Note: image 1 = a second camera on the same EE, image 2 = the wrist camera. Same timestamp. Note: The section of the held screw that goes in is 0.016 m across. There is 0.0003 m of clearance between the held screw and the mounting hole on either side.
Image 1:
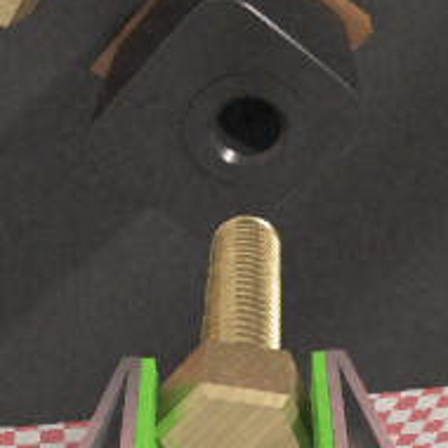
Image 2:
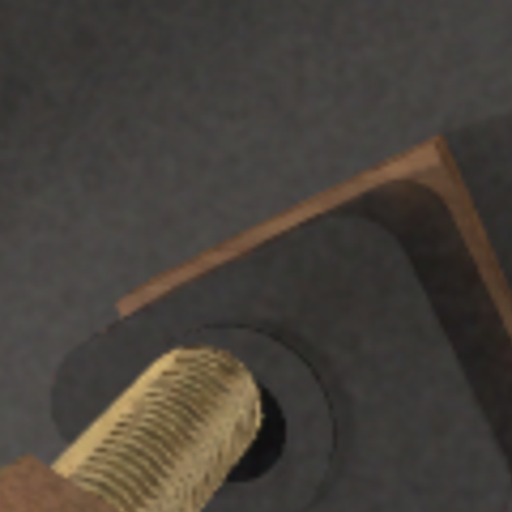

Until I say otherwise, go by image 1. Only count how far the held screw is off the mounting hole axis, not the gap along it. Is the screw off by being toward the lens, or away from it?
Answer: Away from the lens, 13.1 mm.
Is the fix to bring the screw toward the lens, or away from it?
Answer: Toward the lens, 13.1 mm.
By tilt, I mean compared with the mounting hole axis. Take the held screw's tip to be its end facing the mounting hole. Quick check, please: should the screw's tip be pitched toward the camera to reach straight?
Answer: Yes
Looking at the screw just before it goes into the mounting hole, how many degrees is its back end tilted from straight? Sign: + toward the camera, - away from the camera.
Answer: +6°
